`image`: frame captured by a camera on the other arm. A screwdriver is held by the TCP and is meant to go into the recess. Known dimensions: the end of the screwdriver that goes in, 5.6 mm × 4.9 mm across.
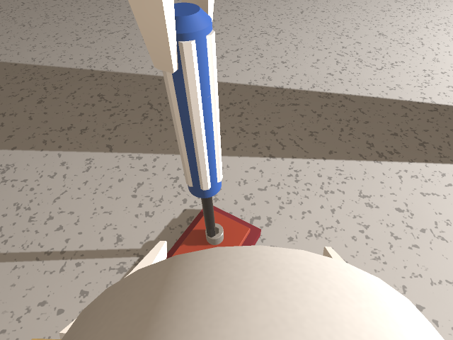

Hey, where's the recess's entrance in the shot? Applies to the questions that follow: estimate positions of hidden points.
(214,230)

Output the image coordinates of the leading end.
(211,233)

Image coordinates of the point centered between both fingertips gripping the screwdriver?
(184,56)

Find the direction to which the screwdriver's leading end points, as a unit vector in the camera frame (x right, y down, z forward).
[0.00, 0.65, 0.76]

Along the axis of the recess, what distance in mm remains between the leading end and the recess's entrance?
1.1 mm

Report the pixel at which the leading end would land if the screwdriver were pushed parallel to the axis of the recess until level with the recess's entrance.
(211,234)

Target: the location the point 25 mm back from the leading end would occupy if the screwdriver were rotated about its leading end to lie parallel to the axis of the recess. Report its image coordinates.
(208,210)

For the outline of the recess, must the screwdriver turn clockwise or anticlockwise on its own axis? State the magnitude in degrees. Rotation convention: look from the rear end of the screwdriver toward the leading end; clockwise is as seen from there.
Can't tell exactly from this view: somewhere between 19° clockwise and 10° anticlockwise. A closer look or another angle would help.

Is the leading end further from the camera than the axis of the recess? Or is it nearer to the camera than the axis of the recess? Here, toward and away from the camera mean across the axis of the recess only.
nearer

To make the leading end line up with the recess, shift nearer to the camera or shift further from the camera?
further

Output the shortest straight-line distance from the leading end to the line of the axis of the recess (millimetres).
3.2
